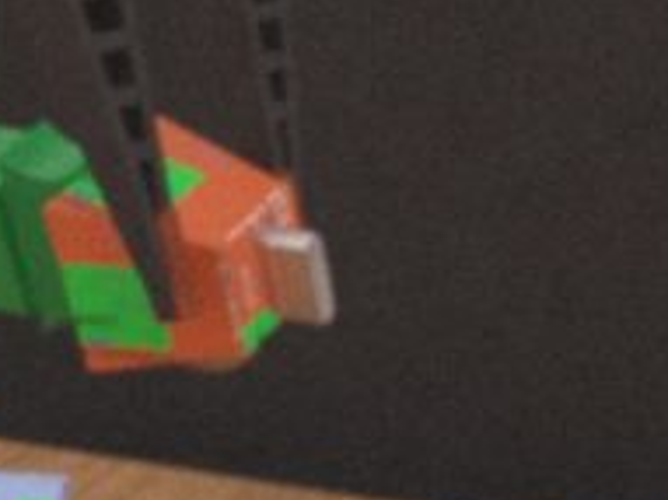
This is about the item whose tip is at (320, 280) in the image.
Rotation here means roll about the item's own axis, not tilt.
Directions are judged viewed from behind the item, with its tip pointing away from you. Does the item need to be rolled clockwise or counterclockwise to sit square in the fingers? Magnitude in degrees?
counterclockwise, 19°
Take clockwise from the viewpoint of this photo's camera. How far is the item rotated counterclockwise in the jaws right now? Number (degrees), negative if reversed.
19
